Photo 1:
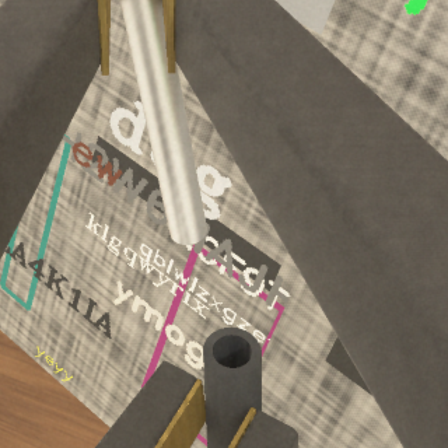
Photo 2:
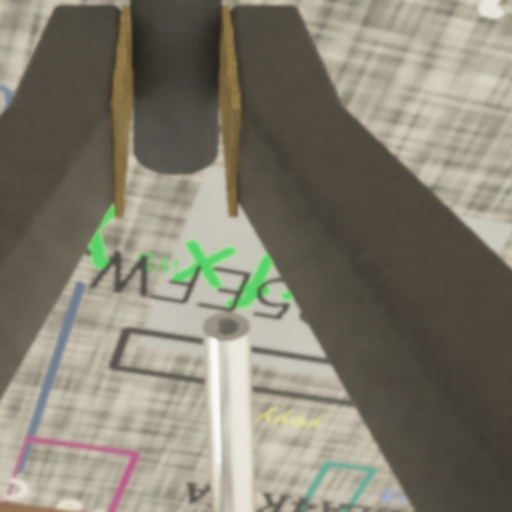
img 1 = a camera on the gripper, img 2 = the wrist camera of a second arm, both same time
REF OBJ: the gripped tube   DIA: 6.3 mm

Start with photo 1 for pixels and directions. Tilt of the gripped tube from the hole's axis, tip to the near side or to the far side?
Far side
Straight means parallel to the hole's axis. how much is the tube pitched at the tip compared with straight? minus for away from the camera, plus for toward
-4°
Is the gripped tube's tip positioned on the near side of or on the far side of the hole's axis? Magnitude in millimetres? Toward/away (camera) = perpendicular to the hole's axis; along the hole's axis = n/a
Far side, 1.8 mm
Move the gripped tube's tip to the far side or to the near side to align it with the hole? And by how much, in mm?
Near side, 1.8 mm
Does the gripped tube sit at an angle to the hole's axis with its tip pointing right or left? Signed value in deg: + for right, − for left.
6
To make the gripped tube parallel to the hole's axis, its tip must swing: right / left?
Left
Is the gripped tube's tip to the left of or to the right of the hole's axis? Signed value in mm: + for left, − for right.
6.8
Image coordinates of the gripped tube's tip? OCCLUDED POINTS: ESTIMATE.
[188, 230]
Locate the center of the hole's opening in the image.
[232, 351]
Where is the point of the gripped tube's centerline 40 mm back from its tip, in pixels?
[150, 38]
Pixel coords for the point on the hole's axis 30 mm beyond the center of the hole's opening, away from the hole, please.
[229, 223]
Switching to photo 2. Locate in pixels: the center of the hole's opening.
[175, 150]
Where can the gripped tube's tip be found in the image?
[226, 326]
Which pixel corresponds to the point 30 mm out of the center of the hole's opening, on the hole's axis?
[176, 332]
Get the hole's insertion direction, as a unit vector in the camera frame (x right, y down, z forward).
[0.00, -0.86, -0.52]
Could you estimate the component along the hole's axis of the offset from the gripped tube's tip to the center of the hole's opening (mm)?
27.0 mm
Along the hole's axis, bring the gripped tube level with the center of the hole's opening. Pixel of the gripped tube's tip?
[231, 159]
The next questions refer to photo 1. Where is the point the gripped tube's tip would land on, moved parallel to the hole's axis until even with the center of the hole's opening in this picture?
[194, 343]
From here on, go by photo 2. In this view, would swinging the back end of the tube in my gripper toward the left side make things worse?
No
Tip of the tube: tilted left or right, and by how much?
Left by 3°
